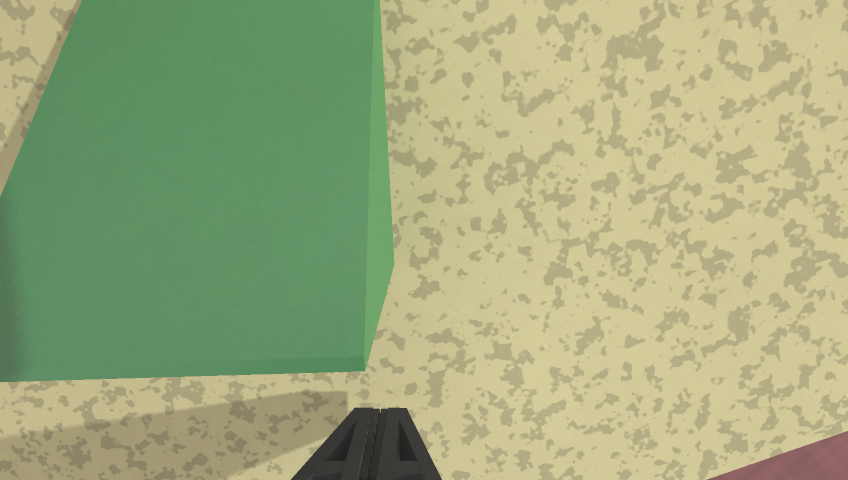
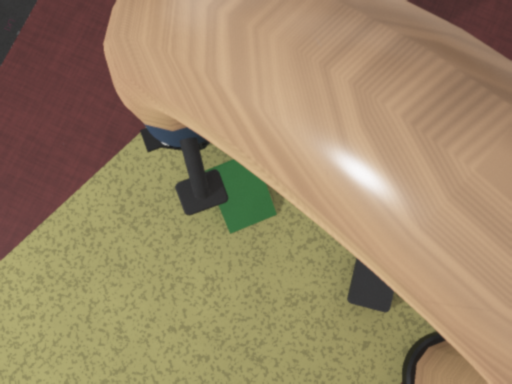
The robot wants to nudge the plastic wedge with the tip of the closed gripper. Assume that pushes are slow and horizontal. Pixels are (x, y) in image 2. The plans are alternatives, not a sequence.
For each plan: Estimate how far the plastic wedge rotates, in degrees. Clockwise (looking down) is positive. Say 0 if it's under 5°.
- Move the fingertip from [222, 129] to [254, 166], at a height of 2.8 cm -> 19
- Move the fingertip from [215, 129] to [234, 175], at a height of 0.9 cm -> 0
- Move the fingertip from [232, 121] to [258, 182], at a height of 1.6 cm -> 21
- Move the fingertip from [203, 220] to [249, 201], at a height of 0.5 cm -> -41
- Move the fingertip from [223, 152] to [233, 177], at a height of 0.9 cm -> 0
